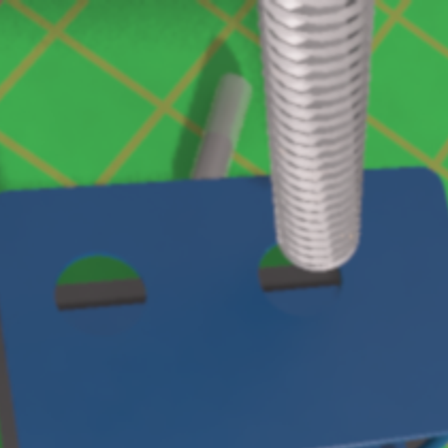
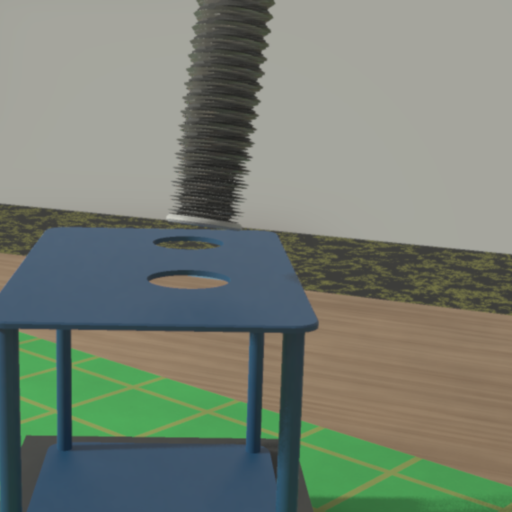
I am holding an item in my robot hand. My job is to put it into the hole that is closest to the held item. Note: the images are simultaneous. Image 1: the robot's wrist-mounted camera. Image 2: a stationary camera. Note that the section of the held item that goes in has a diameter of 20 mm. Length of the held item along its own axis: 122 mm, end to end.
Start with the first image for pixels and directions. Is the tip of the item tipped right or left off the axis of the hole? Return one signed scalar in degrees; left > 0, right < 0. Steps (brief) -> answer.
Tip at [318, 235]
50 mm back along its center line: [316, 84]
If it were straight, that would be at [370, 107]
The difference has a component of 58.6 px left
At about 5.4 px/mm, that's 58.6 / 5.4 = 10.9 mm
Its upper end leans asin(10.9 / 50) = 13° that way, so its tip points right
Answer: -13
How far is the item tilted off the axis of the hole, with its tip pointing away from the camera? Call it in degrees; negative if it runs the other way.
-1
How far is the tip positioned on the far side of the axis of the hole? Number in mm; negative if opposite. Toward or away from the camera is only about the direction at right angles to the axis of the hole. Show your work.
The first image: tip at [318, 235], hole at [300, 276]
The second image: tip at [203, 226], hole at [188, 278]
Let g be the gap along the axis, d the offset away from the first image's camera, and s the offset to the right in the first image
s ≈ 0.2 mm
In the first image it looks 10.3 mm out along the axis: 0.46 g + 0.89 d = 10.3
In the second image it looks 13.3 mm out along the axis: 0.98 g - 0.11 d - 0.19 s = 13.3
Solving: g = 14.1 mm, d = 4.3 mm
Answer: 4.3
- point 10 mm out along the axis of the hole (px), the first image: [308, 258]
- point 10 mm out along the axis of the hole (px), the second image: [189, 240]
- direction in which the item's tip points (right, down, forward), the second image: [-0.14, 0.99, 0.04]
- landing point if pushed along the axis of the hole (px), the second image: [202, 281]
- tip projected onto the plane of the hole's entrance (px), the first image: [307, 262]
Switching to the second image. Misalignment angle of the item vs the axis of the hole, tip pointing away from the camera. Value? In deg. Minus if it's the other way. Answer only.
-11
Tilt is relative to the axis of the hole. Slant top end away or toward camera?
toward
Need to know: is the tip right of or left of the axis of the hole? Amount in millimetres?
right, 3.6 mm
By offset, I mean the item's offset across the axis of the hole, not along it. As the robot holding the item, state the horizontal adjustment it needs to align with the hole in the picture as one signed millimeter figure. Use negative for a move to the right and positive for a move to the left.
+3.6 mm
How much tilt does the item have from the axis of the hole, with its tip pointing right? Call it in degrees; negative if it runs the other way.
-7
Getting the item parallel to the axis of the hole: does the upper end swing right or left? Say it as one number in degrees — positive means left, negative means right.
7
